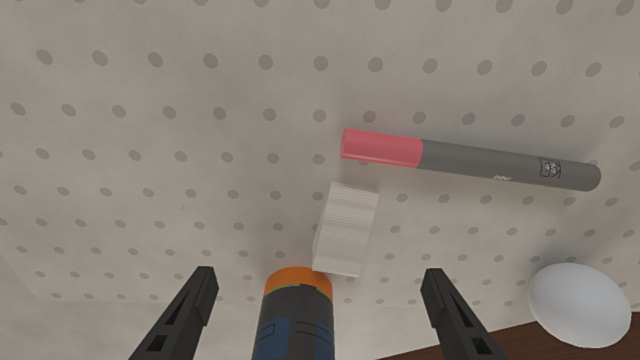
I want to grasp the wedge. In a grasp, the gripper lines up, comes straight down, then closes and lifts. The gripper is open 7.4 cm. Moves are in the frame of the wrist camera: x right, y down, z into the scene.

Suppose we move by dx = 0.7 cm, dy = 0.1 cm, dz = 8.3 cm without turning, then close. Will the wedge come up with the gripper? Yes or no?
Yes

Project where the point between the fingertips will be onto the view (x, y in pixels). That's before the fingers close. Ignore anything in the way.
[330, 237]

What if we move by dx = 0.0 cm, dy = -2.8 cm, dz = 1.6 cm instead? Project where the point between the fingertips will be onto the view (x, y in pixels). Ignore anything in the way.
[319, 197]

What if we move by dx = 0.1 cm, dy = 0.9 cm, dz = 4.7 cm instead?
[322, 266]

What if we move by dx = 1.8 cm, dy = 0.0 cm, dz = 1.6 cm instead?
[363, 265]

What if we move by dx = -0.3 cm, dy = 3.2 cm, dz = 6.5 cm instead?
[314, 297]

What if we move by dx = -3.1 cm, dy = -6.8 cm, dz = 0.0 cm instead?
[232, 87]

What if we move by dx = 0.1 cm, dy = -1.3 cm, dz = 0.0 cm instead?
[322, 243]

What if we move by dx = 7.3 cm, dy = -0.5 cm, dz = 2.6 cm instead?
[484, 249]
